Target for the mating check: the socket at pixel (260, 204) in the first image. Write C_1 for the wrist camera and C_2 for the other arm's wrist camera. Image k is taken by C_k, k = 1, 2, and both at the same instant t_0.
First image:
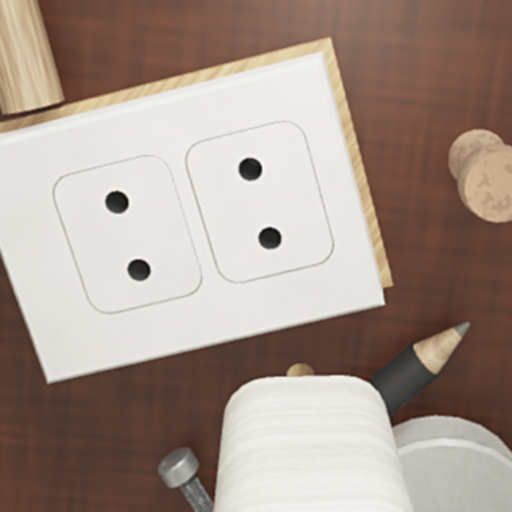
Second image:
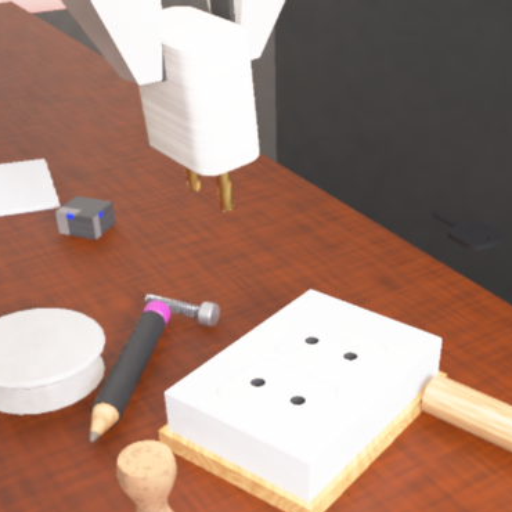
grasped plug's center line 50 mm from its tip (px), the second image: [187, 41]
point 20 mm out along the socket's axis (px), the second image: [276, 347]
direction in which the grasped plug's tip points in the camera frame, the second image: [0.05, 0.77, 0.64]
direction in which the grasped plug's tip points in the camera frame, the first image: [-0.08, -0.20, 0.98]
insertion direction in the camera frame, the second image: [-0.01, 0.81, 0.59]

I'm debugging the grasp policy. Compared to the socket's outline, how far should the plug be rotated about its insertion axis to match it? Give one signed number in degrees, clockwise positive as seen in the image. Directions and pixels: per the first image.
-15°

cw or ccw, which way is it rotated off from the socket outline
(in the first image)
cw
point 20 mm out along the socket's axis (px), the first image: [251, 228]

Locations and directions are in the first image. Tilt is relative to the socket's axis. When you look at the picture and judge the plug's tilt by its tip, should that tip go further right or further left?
The tip should go further right.

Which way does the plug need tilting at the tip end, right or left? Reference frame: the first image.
Right
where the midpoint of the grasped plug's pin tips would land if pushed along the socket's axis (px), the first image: [315, 262]
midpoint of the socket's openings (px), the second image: [277, 391]

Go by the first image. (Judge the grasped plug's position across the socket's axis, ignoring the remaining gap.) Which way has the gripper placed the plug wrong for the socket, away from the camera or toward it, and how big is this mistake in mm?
Away from the camera, 12.5 mm.

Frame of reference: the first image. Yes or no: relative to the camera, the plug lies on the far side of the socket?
Yes

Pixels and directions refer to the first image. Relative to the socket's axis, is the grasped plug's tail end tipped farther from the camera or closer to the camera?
closer

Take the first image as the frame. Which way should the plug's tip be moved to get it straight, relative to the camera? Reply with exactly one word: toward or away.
toward
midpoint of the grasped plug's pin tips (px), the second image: [210, 198]
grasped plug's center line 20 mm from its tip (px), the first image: [305, 508]
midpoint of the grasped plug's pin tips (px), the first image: [299, 428]
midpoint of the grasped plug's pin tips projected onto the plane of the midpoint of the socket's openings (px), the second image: [222, 385]

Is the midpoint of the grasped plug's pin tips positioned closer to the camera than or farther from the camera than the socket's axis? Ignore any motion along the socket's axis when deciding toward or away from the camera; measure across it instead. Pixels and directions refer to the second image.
farther

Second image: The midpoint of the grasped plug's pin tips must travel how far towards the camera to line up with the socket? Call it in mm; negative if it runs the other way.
4.8
